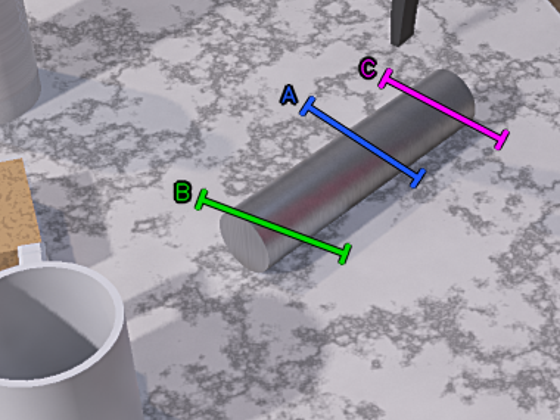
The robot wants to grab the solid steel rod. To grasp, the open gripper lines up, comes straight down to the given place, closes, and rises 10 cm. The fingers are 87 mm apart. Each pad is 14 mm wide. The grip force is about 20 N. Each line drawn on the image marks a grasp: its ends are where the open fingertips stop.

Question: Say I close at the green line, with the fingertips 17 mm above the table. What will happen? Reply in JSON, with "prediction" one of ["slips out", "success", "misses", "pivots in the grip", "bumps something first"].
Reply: {"prediction": "pivots in the grip"}
